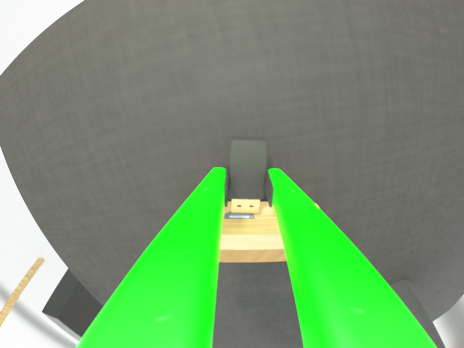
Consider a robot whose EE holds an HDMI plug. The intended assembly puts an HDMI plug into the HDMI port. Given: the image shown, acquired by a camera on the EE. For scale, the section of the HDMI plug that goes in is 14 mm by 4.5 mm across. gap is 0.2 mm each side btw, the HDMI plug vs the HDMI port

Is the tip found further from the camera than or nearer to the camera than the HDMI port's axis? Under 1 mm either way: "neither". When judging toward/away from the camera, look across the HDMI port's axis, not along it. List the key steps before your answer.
Tip at (244, 210), HDMI port at (239, 215)
Gap along the axis ≈ 6.4 mm
Pushed straight in, it lands at (244, 219)
Its miss has a component of 4.3 px nearer to the camera
Scale that way ≈ 1.08 px/mm
Offset = 4.3 / 1.08 = 4.0 mm
Final answer: nearer
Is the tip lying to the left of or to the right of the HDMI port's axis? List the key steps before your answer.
Tip at (244, 210), HDMI port at (239, 215)
Gap along the axis ≈ 6.4 mm
Pushed straight in, it lands at (244, 219)
Its miss has a component of 5.0 px to the right
Scale that way ≈ 1.81 px/mm
Offset = 5.0 / 1.81 = 2.8 mm
Final answer: right
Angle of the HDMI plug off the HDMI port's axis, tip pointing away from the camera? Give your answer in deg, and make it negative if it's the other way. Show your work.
If it were straight, the HDMI plug would be seen about 55° from end-on
It's seen about 54° from end-on
Its back end leans 55 - 54 = 1° nearer to the camera, so its tip points further from the camera
Final answer: 1
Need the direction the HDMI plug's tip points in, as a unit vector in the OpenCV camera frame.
[-0.02, 0.90, 0.43]
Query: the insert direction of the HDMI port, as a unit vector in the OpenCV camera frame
[-0.01, 0.91, 0.42]
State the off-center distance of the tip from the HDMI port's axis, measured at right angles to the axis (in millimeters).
4.9 mm
